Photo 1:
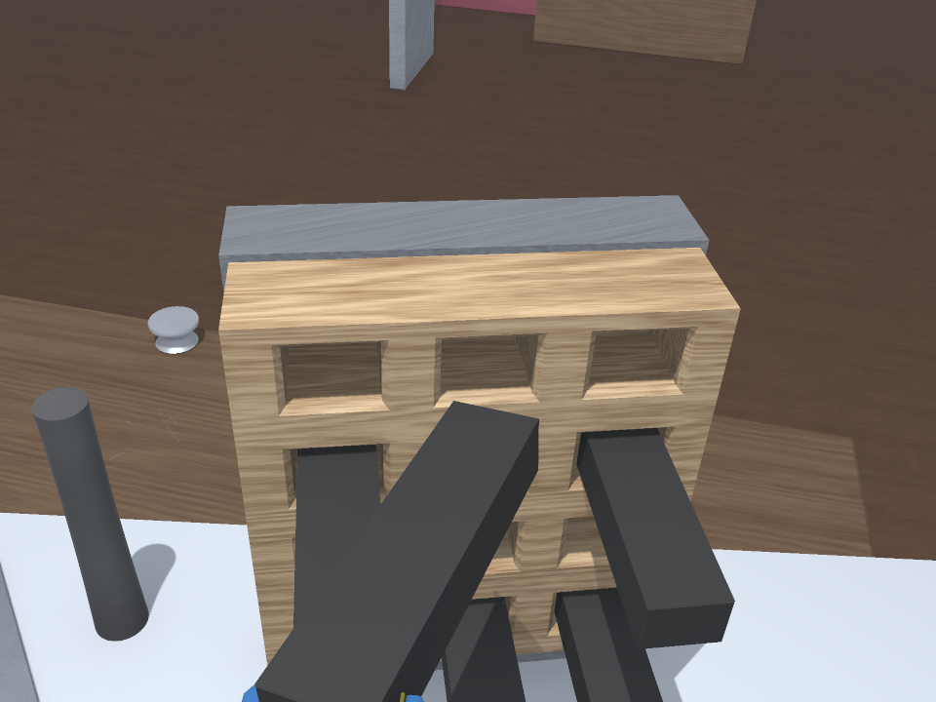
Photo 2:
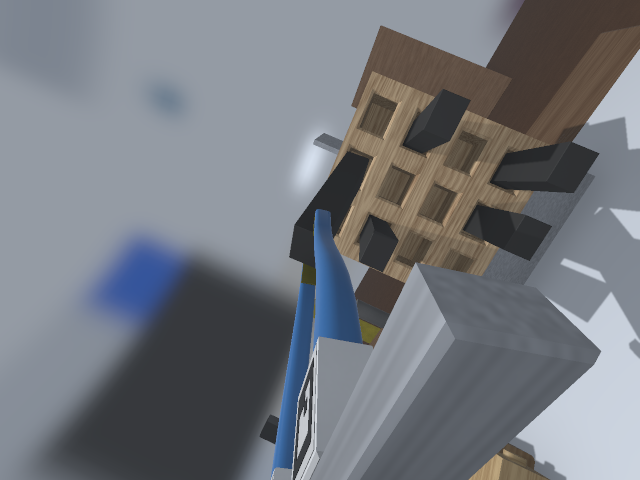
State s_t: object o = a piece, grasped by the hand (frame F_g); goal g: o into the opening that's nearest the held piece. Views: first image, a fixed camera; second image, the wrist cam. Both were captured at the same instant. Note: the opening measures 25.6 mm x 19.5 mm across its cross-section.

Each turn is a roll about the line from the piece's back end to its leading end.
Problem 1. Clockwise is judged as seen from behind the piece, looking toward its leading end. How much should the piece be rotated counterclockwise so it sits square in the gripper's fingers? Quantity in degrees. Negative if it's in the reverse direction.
2

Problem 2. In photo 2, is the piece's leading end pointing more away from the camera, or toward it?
away

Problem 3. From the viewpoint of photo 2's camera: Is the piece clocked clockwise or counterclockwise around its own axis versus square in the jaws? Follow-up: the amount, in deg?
clockwise, 2°
